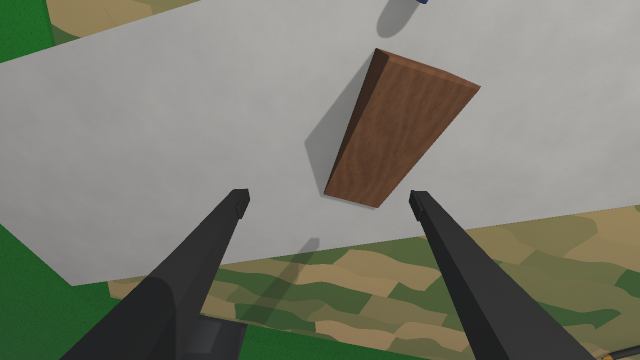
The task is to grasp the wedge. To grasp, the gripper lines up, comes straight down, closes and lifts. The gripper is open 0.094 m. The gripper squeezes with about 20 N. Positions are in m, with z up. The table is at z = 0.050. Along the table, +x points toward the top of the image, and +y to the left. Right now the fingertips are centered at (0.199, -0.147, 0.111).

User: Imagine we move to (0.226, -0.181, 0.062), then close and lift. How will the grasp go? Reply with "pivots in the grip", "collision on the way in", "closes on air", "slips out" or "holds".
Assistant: holds

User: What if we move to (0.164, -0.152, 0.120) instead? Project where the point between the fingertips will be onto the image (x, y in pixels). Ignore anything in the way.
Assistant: (335, 248)

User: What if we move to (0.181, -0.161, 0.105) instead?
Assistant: (349, 211)

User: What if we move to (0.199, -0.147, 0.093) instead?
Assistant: (328, 179)

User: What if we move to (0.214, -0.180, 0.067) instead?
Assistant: (375, 142)
